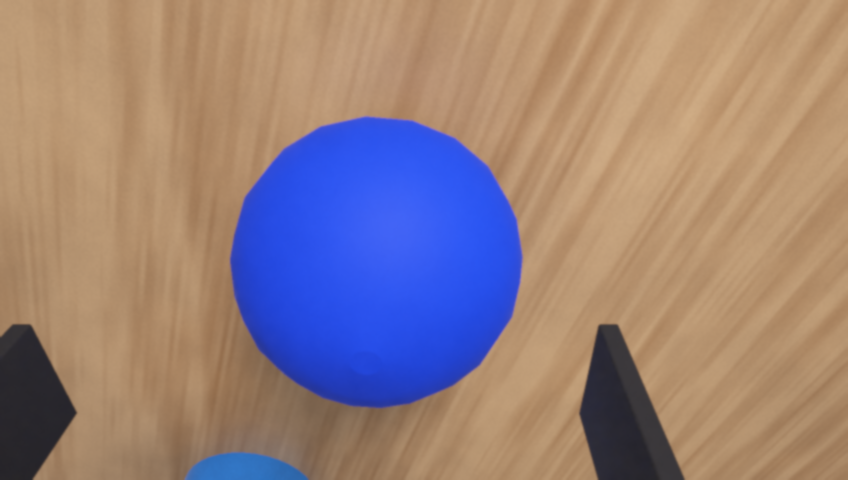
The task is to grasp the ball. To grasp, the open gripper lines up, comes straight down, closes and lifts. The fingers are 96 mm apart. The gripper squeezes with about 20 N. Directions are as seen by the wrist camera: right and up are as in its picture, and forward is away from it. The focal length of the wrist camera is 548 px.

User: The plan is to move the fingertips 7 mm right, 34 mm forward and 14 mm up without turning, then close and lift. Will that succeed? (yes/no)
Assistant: yes
